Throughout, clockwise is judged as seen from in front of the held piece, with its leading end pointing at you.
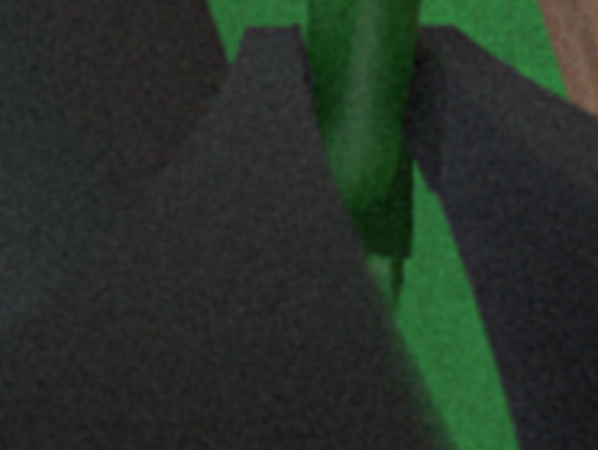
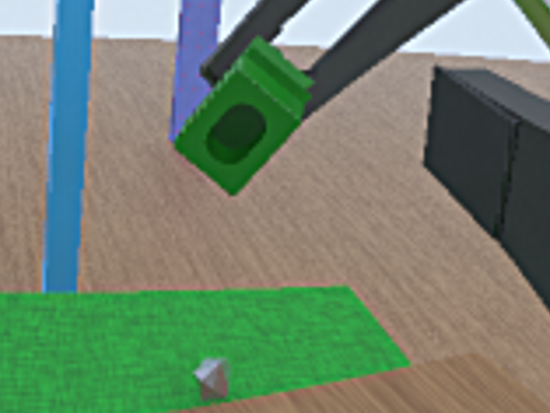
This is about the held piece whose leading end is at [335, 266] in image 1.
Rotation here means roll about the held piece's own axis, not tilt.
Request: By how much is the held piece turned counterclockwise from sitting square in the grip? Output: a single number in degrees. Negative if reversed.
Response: 9.0
